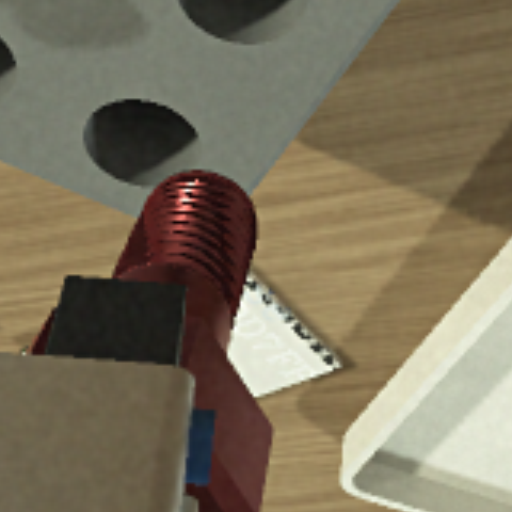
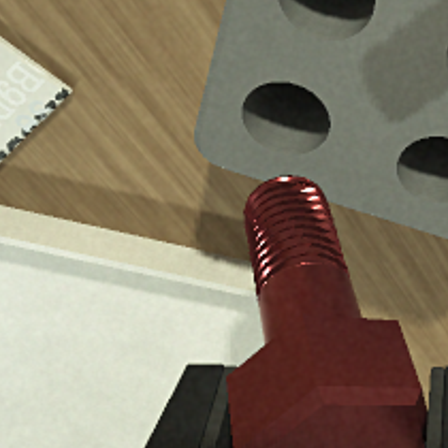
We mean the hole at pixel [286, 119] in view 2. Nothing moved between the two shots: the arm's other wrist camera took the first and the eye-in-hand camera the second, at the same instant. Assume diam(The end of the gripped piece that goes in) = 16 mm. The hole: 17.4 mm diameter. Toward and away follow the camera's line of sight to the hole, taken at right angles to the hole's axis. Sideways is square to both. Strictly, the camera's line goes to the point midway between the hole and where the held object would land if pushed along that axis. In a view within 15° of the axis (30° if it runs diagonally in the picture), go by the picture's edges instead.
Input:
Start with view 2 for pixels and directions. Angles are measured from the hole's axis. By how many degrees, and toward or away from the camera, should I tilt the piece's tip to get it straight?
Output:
9 degrees, toward the camera.

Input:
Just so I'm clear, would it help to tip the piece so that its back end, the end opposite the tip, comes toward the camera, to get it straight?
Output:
No

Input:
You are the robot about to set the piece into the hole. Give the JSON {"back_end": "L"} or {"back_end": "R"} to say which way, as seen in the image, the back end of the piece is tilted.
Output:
{"back_end": "R"}

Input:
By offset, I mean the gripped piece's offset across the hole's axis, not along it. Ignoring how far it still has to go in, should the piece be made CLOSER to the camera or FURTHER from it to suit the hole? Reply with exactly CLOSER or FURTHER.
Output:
CLOSER

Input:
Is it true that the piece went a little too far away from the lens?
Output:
Yes

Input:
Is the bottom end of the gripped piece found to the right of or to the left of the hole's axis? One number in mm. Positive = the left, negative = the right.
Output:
-5.4
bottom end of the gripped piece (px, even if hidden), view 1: (201, 220)
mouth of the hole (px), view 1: (142, 144)
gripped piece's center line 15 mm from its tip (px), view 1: (181, 275)
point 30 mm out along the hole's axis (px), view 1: (95, 307)
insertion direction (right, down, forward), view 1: [0.06, -0.65, 0.76]
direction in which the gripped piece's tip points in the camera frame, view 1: [0.04, -0.36, 0.93]
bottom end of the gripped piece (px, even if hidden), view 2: (285, 207)
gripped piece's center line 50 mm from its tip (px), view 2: (333, 412)
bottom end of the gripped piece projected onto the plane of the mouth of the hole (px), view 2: (300, 163)
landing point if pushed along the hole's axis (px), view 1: (217, 148)

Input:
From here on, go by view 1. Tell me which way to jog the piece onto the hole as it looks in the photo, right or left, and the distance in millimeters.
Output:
Left, 10.5 millimeters

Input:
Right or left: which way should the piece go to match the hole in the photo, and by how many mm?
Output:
Left, 10.5 mm
